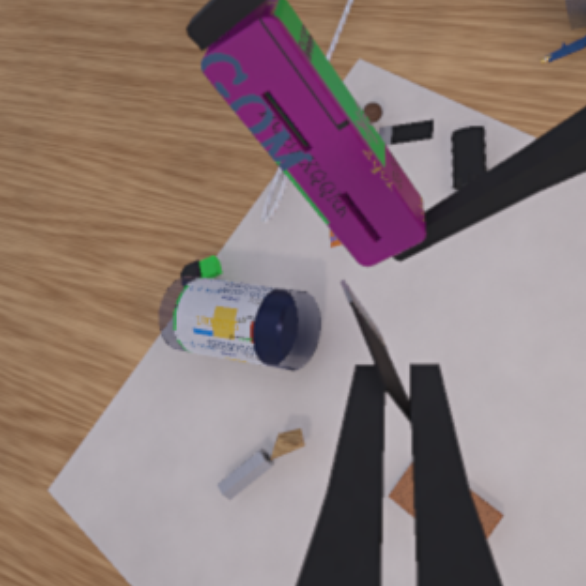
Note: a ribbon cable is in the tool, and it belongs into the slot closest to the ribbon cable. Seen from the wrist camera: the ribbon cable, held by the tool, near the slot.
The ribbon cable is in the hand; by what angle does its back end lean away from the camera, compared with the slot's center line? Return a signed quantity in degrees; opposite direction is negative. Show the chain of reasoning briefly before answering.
Leading end at [359, 305]
30 mm back along its center line: [391, 379]
If it were straight, that would be at [356, 403]
The difference has a component of 20.4 px toward the camera
At about 3.48 px/mm, that's 20.4 / 3.48 = 5.9 mm
Its back end leans asin(5.9 / 30) = 11° that way, so its leading end points away from the camera
Answer: -11

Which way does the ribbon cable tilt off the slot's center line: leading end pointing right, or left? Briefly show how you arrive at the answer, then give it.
Leading end at [359, 305]
30 mm back along its center line: [391, 379]
If it were straight, that would be at [356, 403]
The difference has a component of 33.6 px right
At about 5.1 px/mm, that's 33.6 / 5.1 = 6.6 mm
Its back end leans asin(6.6 / 30) = 13° that way, so its leading end points left
Answer: left

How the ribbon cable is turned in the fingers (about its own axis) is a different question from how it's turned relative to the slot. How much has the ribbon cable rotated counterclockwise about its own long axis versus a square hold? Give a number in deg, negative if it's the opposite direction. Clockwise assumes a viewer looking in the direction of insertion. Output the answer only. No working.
29

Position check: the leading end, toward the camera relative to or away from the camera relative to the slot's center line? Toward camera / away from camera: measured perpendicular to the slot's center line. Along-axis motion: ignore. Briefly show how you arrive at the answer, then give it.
Leading end at [359, 305], slot at [360, 218]
Gap along the axis ≈ 30.2 mm
Pushed straight in, it lands at [362, 230]
Its miss has a component of 11.6 px away from the camera
Scale that way ≈ 3.22 px/mm
Offset = 11.6 / 3.22 = 3.6 mm
Answer: away

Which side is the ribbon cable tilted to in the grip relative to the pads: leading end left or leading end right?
left

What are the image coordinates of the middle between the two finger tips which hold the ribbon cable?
[397, 375]

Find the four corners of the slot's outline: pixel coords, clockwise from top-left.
[339, 196], [345, 192], [381, 239], [375, 242]

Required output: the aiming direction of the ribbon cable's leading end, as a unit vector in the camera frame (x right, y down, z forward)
[-0.26, -0.49, 0.83]

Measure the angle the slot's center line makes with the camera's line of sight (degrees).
34
